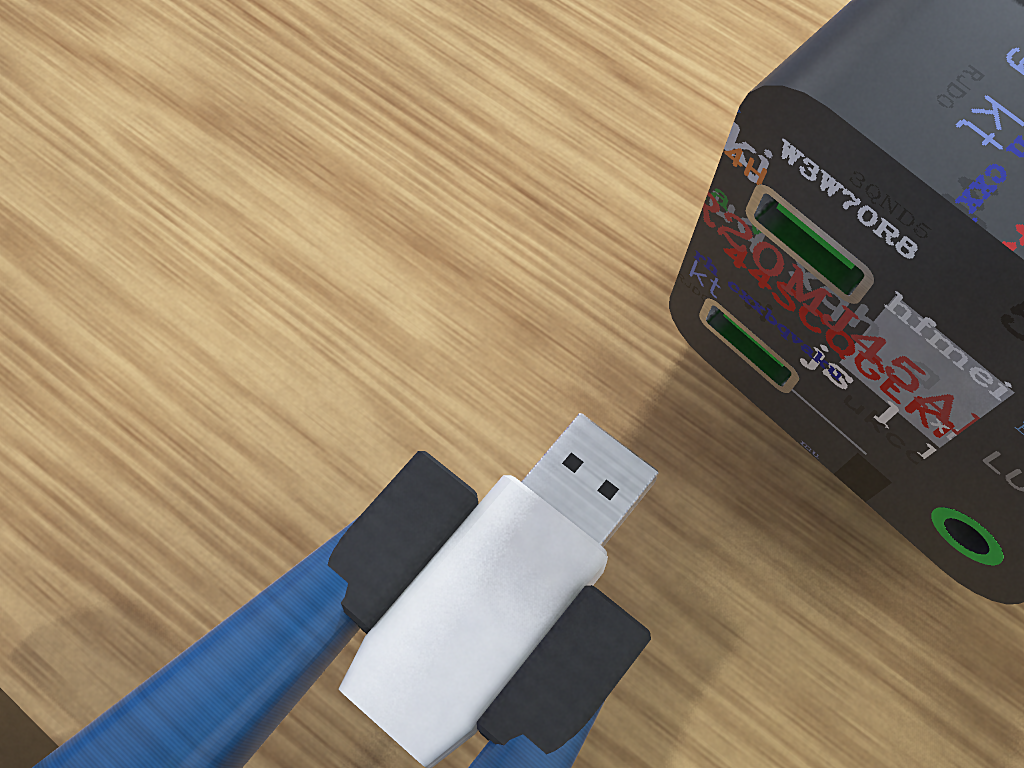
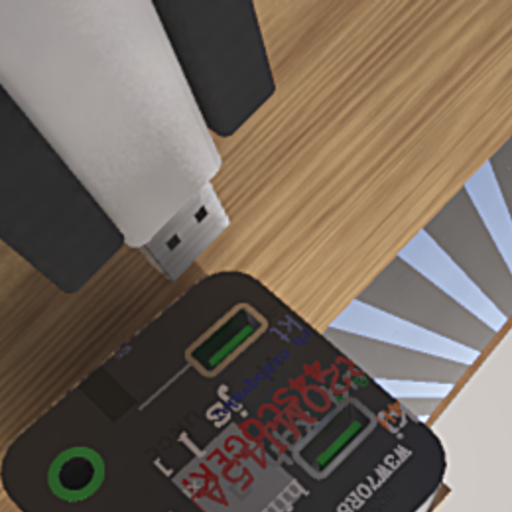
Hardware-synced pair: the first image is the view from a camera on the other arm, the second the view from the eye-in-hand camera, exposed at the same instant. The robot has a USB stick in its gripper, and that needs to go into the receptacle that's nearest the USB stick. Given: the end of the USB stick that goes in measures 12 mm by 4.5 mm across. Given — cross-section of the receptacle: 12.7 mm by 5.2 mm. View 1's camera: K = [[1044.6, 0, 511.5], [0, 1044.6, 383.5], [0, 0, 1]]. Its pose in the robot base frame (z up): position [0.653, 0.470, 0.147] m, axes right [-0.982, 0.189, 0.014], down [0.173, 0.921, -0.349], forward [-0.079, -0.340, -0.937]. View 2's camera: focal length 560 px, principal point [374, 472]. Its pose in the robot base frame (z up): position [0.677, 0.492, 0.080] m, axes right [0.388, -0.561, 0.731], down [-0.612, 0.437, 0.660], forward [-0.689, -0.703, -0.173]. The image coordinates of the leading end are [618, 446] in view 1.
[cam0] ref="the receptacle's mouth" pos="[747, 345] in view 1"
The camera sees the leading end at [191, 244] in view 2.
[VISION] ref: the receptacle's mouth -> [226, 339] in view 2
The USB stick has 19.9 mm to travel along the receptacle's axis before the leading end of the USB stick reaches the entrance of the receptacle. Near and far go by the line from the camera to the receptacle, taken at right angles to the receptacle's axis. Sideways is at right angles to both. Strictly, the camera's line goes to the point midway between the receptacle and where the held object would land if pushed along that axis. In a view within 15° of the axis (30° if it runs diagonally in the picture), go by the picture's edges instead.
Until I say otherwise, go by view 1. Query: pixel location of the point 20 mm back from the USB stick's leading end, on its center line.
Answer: [513, 573]

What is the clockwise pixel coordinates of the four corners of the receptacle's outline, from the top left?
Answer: [713, 303], [793, 372], [782, 387], [705, 320]

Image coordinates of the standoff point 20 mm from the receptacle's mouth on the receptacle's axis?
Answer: [637, 455]

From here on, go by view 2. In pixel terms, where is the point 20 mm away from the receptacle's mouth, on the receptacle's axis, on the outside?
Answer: [191, 269]

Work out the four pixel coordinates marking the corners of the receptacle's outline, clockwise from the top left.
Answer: [189, 354], [242, 306], [263, 324], [209, 373]

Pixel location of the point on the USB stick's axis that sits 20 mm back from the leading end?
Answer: [121, 134]

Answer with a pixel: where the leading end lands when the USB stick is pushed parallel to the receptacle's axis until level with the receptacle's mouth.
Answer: [226, 318]

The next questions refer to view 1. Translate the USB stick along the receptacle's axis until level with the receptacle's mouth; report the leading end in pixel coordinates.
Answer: [725, 340]

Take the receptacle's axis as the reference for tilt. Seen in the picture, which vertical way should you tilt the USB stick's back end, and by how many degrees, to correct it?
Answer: Up, 6°

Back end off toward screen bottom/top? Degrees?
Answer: Toward screen bottom, 6°

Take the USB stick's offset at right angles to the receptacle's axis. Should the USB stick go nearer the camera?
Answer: Yes

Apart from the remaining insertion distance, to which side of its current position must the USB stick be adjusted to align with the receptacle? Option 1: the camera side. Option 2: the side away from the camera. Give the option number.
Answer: 1

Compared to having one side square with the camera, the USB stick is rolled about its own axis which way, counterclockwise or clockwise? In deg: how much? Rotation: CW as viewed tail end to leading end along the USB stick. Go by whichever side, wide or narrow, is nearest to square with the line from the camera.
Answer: 8 degrees counterclockwise

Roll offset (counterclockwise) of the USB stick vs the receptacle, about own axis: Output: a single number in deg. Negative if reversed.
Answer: 2

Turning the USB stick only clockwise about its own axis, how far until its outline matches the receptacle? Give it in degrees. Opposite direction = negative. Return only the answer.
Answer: 2
